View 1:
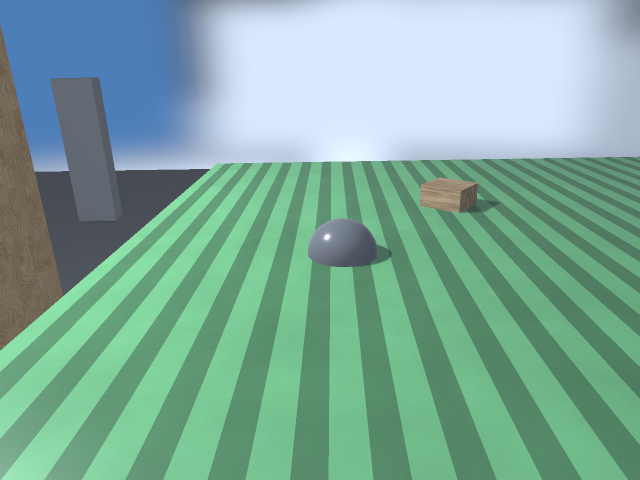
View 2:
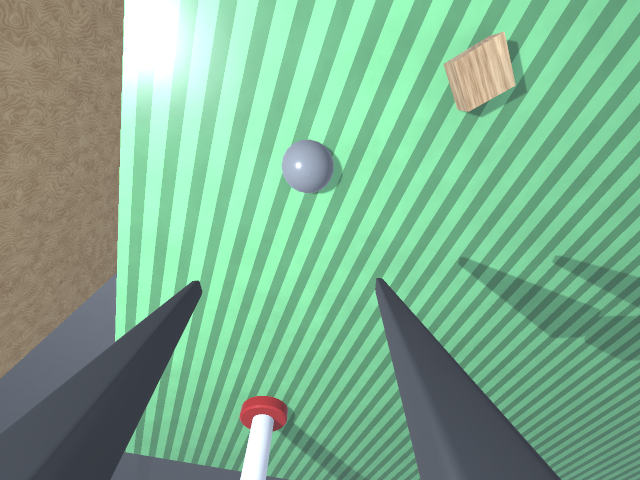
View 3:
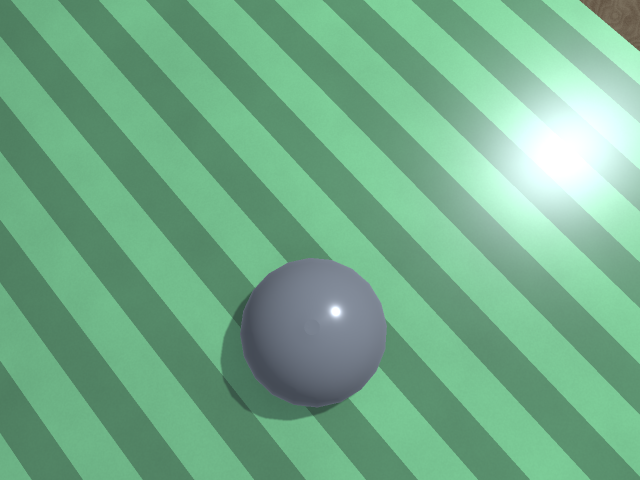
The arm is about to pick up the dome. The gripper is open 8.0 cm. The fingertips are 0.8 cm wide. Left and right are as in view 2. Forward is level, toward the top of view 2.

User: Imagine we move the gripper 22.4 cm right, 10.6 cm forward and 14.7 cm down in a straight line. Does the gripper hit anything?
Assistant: No.
